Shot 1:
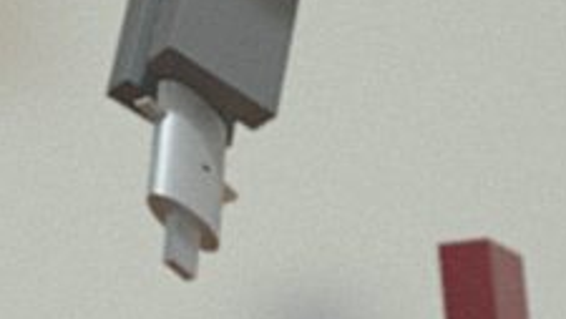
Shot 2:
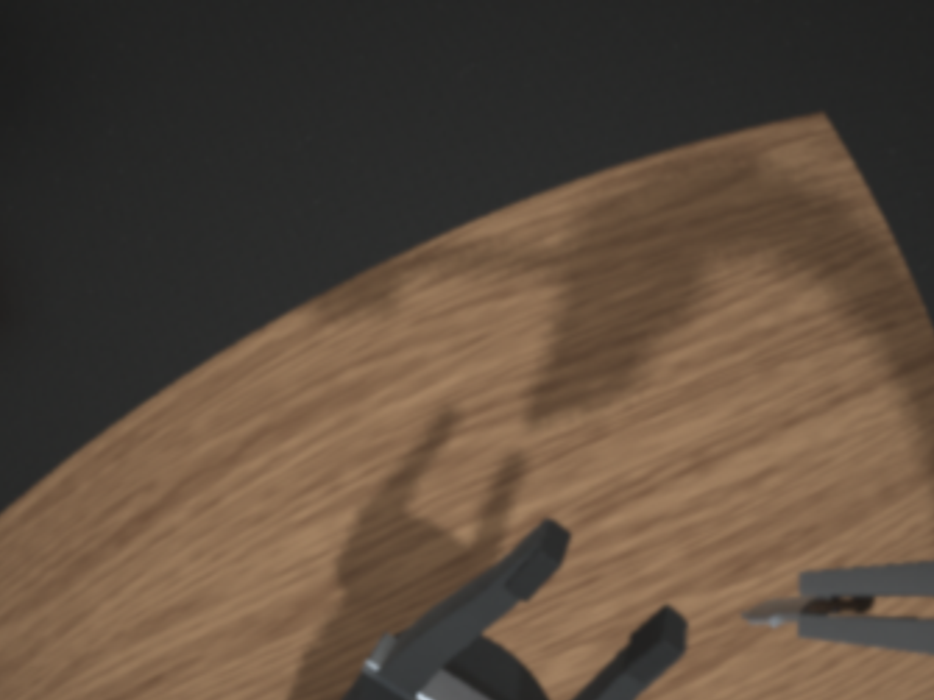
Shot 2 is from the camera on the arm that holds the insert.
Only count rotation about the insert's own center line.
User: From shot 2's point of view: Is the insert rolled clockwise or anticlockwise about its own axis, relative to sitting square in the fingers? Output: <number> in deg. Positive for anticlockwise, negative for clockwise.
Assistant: 18
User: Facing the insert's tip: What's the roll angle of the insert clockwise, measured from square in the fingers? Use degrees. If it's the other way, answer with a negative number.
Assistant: 18
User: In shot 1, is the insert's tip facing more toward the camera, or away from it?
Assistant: Toward
